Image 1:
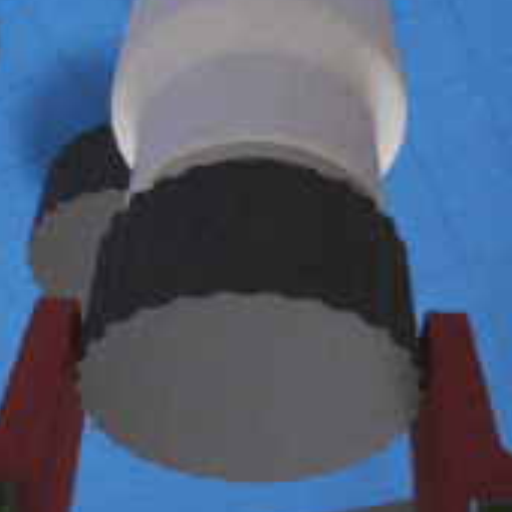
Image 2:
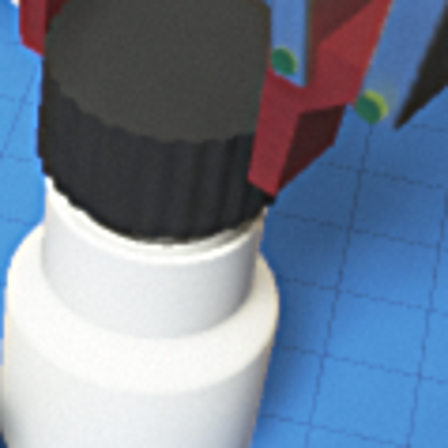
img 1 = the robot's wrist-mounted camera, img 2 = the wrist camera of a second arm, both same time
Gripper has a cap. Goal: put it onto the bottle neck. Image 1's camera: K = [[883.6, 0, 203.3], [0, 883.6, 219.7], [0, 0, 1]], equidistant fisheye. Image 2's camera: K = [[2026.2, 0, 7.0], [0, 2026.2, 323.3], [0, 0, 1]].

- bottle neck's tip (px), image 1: (254, 238)
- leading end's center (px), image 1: (252, 276)
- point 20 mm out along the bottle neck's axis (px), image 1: (250, 351)
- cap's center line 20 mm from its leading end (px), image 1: (248, 398)
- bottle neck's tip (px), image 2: (158, 182)
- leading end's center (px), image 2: (162, 150)
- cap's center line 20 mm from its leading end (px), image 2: (176, 57)
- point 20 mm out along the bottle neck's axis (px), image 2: (171, 92)
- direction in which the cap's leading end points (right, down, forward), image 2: [-0.05, 0.69, 0.73]
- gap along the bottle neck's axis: 7.2 mm
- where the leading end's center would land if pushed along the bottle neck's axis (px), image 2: (158, 181)
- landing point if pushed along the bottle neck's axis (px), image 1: (254, 238)
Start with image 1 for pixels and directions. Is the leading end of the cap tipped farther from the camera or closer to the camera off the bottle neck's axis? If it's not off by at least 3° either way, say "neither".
neither
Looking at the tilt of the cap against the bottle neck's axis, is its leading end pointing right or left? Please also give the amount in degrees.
0°
